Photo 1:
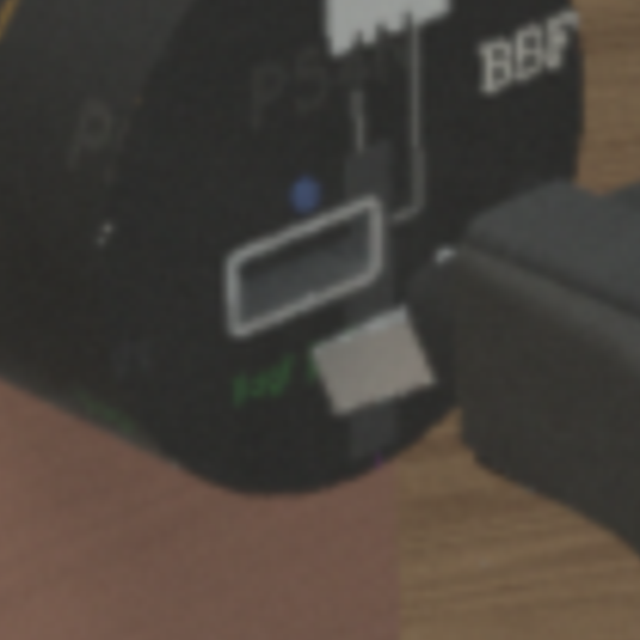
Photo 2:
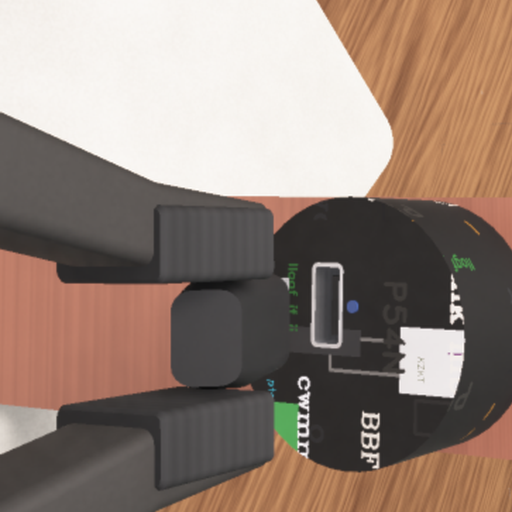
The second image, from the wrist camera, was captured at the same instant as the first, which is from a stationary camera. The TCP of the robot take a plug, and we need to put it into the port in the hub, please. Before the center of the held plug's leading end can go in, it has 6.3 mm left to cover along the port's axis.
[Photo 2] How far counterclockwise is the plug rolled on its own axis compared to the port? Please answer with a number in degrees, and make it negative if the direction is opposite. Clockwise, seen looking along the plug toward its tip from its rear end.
2
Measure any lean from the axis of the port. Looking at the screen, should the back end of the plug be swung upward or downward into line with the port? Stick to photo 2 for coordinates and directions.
upward
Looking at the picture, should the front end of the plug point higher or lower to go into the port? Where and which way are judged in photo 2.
lower
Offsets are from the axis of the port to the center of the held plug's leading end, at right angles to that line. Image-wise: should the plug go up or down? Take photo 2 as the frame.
Up
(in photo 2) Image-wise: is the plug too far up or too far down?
Too far down
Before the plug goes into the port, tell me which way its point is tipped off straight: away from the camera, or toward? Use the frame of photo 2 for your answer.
Away
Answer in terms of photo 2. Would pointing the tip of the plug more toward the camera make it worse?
No
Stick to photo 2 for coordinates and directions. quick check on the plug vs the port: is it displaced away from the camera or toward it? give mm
away from the camera, 4.8 mm
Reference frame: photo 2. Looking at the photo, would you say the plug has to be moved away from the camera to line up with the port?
No
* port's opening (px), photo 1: (305,266)
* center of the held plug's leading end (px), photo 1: (388,351)
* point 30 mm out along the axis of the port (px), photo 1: (627,411)
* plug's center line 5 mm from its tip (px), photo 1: (432,337)
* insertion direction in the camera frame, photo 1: [-0.71, -0.38, 0.60]
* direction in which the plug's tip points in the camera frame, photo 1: [-0.60, 0.11, 0.79]
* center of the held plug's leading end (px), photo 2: (274,316)
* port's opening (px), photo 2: (327,305)
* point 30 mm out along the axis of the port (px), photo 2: (168,319)
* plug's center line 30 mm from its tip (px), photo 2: (218,334)
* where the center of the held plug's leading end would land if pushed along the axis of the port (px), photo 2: (304,313)
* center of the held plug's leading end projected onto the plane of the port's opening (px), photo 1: (323,321)
